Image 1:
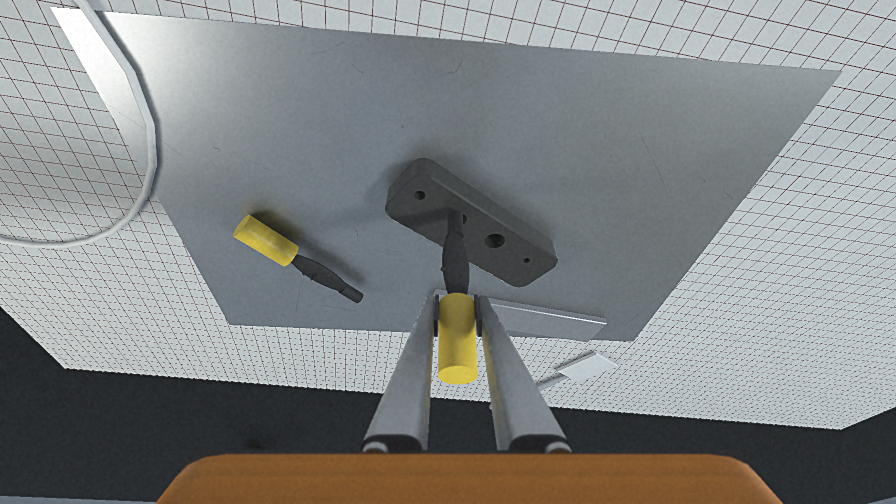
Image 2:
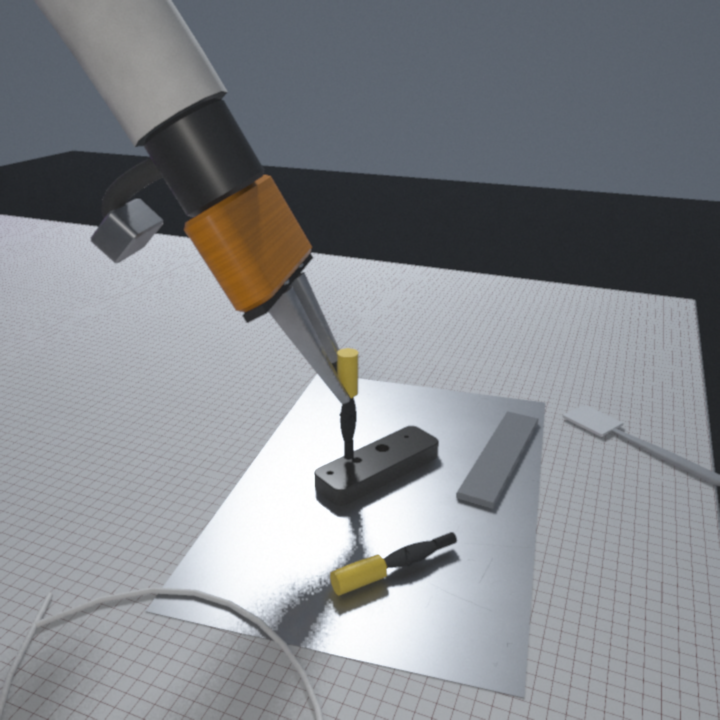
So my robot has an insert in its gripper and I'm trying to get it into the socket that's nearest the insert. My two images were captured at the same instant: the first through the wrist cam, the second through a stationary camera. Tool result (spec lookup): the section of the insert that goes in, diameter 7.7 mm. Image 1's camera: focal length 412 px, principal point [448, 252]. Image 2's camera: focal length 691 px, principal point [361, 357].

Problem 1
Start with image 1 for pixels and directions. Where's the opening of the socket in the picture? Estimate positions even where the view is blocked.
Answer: [459, 219]
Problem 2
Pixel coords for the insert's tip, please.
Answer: [455, 215]
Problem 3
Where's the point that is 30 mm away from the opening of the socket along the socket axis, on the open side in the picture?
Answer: [460, 263]
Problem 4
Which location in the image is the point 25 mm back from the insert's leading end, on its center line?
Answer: [455, 252]
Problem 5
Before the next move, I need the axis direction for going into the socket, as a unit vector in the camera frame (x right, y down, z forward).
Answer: [0.00, -0.73, 0.68]
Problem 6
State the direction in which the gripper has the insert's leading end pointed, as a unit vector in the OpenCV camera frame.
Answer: [0.00, -0.73, 0.68]
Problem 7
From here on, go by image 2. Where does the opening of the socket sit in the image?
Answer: [356, 460]
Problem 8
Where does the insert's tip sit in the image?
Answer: [348, 457]
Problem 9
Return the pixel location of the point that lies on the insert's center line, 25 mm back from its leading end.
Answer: [348, 427]
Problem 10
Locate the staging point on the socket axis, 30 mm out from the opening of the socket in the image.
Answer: [356, 425]
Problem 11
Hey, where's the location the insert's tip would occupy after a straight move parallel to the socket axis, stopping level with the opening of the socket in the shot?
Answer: [348, 461]
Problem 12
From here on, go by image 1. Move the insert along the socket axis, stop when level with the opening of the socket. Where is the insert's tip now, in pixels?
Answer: [455, 211]
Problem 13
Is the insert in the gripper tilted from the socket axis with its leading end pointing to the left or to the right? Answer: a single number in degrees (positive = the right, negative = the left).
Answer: 0
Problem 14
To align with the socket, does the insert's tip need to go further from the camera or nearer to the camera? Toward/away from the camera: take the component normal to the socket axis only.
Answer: further
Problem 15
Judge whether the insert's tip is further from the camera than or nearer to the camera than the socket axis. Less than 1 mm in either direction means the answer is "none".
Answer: nearer
